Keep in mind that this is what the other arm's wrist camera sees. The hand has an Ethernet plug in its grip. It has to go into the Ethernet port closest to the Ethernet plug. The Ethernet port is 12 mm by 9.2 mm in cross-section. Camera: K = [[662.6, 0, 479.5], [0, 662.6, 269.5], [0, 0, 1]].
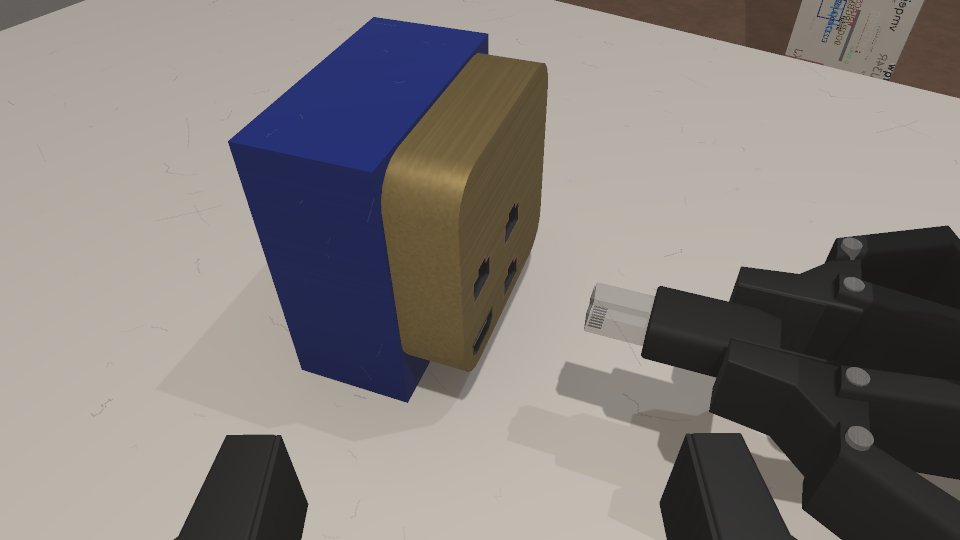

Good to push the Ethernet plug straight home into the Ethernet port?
Yes. It's lined up and straight, so push it straight in.
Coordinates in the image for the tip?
(590, 306)
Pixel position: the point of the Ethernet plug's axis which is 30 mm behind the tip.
(711, 336)
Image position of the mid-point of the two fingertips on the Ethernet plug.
(725, 337)
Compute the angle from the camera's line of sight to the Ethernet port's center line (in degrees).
75°
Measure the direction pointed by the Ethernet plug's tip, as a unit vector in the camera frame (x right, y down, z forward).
[-0.94, -0.23, 0.27]
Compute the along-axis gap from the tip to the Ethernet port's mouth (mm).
29.6 mm
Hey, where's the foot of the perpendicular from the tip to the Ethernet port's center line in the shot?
(590, 306)
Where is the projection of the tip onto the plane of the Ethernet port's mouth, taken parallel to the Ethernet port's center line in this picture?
(482, 279)
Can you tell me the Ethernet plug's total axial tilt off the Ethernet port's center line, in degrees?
0°
